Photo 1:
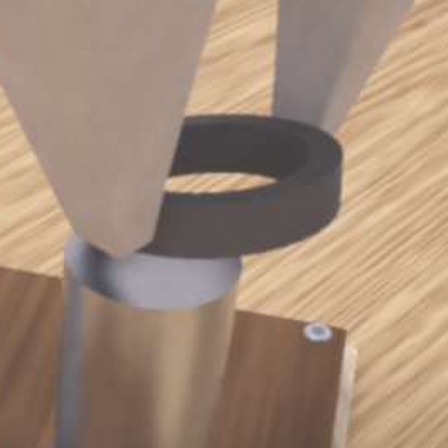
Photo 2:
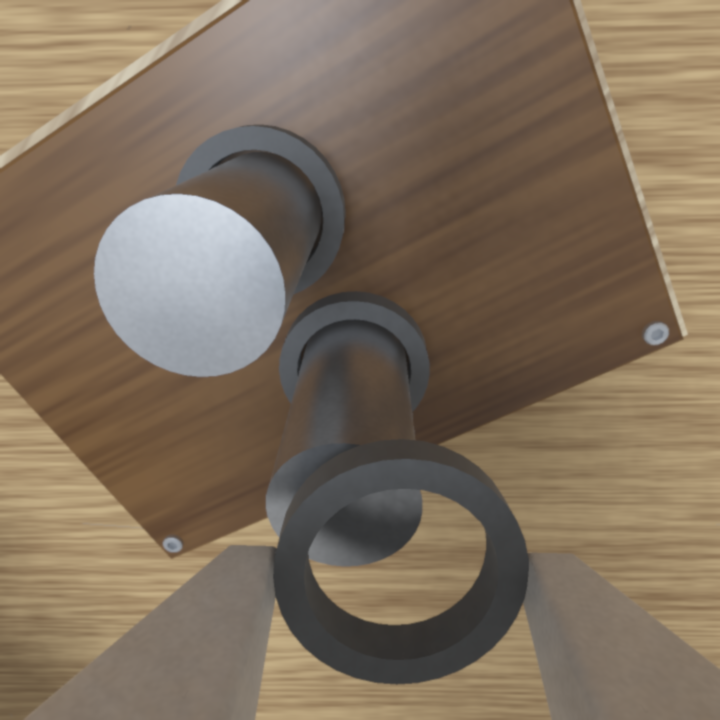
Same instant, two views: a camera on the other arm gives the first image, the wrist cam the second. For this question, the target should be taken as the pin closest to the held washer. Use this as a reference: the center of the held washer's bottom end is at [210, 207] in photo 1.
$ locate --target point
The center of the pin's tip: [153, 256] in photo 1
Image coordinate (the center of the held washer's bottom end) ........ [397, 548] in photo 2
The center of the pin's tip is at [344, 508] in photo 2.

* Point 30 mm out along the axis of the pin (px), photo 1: [181, 20]
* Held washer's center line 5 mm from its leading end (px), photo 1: [210, 168]
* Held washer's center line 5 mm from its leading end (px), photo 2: [400, 570]
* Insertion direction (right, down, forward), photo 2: [0.02, -0.44, 0.90]
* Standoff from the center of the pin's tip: 5.0 mm
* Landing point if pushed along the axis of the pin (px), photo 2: [395, 522]
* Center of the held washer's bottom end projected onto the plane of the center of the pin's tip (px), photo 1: [205, 242]
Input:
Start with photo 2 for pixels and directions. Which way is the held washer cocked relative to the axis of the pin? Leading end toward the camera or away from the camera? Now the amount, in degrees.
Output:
Away, 12°
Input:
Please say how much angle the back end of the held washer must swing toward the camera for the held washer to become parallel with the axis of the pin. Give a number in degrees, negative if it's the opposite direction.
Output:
-12
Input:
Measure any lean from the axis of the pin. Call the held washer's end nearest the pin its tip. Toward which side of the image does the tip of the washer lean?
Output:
Left
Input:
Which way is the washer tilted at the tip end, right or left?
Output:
Left
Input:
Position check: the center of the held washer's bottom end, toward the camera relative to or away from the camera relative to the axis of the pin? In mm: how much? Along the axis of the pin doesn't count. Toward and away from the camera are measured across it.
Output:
Away, 2.5 mm
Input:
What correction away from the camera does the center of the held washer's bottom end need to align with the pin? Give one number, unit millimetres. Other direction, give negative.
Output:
-2.5
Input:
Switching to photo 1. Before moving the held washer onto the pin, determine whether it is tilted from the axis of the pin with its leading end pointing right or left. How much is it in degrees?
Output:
Right, 9°
